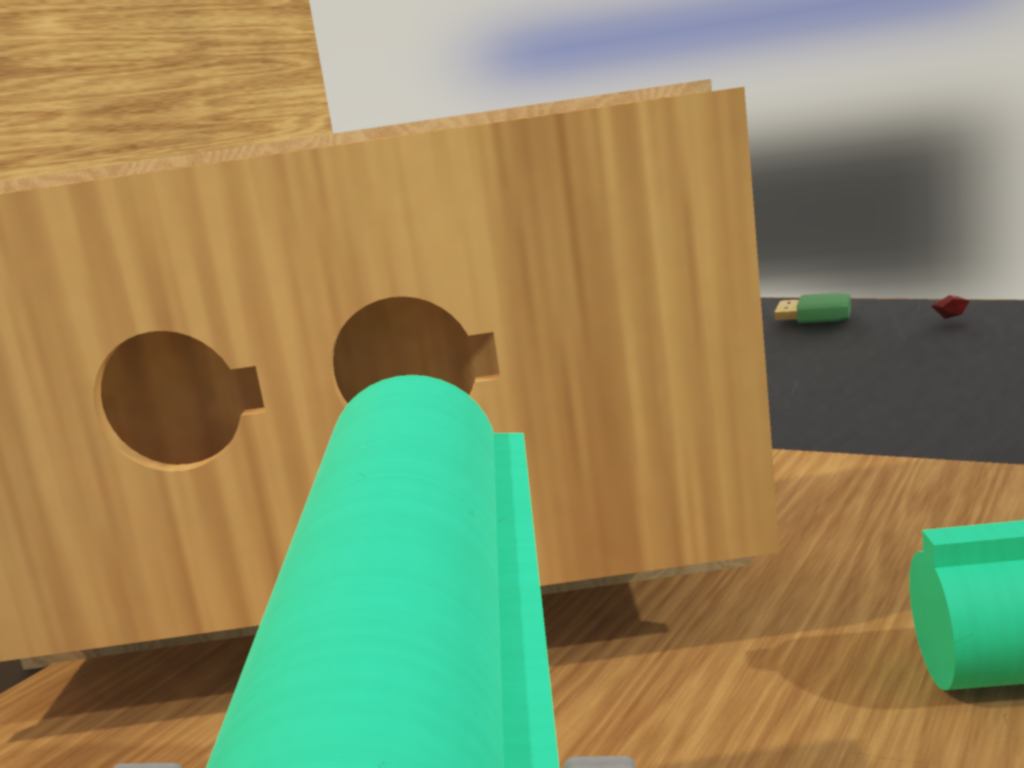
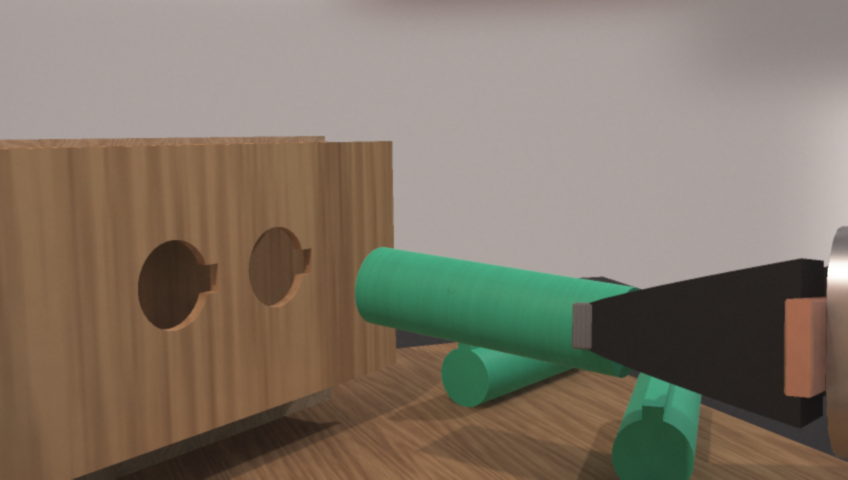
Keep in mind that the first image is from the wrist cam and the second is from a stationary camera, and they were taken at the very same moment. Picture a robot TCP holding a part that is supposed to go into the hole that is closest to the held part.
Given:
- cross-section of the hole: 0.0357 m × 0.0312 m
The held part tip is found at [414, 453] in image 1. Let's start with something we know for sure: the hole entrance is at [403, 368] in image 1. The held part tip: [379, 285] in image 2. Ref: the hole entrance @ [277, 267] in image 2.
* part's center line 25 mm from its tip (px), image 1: [403, 520]
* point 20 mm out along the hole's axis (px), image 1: [395, 393]
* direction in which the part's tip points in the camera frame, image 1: [-0.03, -0.33, 0.94]
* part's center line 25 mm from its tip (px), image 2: [436, 296]
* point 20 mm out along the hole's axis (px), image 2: [317, 270]
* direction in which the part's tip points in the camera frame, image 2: [-0.82, -0.12, 0.55]
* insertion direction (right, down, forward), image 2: [-0.83, -0.05, 0.56]
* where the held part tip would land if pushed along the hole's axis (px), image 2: [286, 276]
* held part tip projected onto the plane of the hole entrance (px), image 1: [428, 385]
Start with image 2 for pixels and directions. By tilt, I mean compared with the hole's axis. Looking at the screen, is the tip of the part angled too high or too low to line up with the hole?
Too high
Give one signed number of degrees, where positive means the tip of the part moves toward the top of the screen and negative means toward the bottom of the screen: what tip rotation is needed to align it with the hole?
-4
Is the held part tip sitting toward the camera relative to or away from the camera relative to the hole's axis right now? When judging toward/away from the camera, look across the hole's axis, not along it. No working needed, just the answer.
away
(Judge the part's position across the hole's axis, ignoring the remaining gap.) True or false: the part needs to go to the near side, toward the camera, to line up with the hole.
True
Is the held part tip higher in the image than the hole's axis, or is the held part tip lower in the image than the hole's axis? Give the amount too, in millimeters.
lower, 3.4 mm
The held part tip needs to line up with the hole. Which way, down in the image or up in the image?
up
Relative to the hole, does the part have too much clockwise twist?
Yes.
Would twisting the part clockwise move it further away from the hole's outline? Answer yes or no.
Yes
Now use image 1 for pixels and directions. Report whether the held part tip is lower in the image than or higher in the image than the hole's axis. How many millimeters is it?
lower, 3.6 mm
